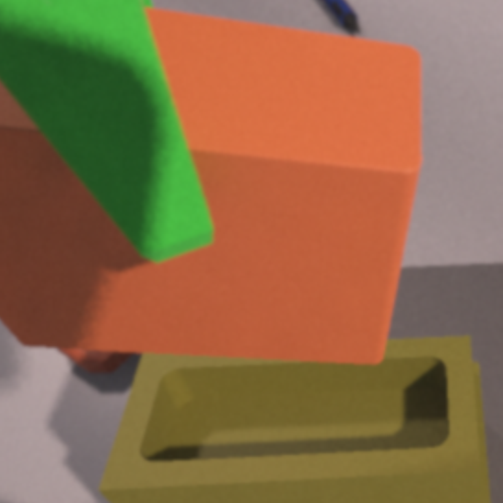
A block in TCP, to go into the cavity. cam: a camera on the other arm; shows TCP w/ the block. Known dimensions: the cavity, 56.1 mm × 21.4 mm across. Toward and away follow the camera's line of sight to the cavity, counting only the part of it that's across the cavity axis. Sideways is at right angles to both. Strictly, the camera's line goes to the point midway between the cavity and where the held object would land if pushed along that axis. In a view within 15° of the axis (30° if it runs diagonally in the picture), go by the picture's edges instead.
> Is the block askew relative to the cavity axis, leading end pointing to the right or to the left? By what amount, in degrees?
left, 5°
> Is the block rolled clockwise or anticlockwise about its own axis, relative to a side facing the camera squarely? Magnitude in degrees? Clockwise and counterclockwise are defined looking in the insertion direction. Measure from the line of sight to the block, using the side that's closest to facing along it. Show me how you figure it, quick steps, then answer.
Across its leading end, its midline runs from (30, 293) to (384, 316)
Square to the camera, that would run from (27, 346) to (376, 271)
So it's rolled about 19° clockwise
=> clockwise, 19°
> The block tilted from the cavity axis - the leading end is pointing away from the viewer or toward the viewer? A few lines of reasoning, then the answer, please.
If it were straight, the block would be seen about 48° from end-on
It's seen about 31° from end-on
Its tail end leans 48 - 31 = 17° toward the viewer, so its leading end points away from the viewer
=> away
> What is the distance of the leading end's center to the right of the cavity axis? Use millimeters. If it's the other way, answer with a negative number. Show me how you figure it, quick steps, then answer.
Leading end at (216, 305), cavity at (300, 406)
Gap along the axis ≈ 27.8 mm
Pushed straight in, it lands at (260, 407)
Its miss has a component of 37.3 px to the left
Scale that way ≈ 5.49 px/mm
Offset = 37.3 / 5.49 = 6.8 mm
=> -6.8
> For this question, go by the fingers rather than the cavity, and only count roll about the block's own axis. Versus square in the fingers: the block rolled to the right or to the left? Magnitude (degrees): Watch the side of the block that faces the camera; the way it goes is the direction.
left, 17°
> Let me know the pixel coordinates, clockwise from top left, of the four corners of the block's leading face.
(44, 244), (385, 270), (383, 365), (16, 346)
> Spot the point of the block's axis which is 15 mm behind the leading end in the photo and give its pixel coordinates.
(201, 250)
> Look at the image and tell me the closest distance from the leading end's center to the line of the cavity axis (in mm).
7.4 mm
